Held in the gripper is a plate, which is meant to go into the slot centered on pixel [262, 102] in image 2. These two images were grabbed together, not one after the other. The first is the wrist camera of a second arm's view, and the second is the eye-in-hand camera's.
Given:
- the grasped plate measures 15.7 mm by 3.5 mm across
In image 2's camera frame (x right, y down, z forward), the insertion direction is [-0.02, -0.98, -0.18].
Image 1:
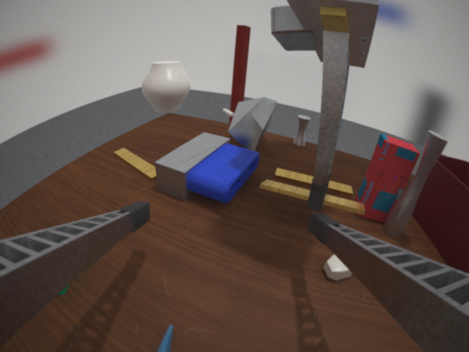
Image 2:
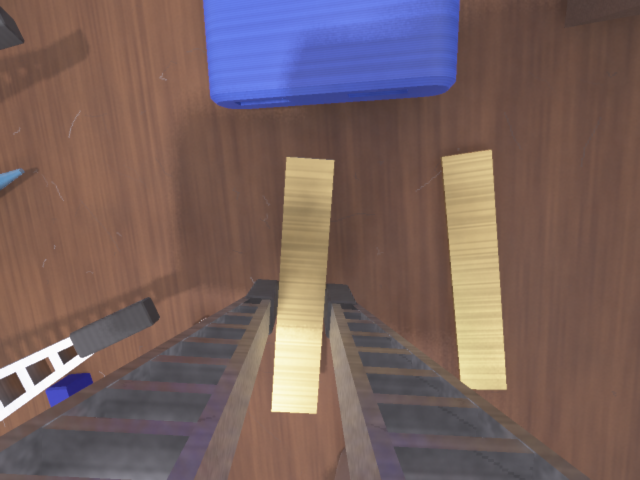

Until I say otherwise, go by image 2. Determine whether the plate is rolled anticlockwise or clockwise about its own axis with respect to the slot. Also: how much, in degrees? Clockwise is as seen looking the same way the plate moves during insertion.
14° clockwise
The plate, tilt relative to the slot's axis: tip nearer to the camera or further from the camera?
Further
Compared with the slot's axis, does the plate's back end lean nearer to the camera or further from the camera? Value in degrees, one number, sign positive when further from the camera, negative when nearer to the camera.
-5
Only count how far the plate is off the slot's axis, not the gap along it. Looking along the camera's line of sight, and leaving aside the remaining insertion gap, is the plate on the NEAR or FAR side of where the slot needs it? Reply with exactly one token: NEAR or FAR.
NEAR
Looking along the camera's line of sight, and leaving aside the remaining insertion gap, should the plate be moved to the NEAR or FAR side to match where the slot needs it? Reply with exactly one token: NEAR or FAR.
FAR
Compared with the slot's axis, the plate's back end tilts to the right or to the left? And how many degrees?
6° left
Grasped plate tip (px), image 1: (263,183)
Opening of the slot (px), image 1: (236,184)
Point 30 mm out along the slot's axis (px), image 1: (270,196)
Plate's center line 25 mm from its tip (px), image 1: (290,190)
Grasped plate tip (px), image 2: (310,158)
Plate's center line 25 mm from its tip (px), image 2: (305,233)
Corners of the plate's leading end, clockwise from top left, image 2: (286,156), (334,159), (333,161), (287,157)
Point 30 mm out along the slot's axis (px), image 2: (266,193)
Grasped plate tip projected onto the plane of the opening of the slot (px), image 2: (308,99)
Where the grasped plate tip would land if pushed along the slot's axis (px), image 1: (243,177)
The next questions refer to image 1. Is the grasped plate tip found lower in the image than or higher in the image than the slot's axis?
Higher
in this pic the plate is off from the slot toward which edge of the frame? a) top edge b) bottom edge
a
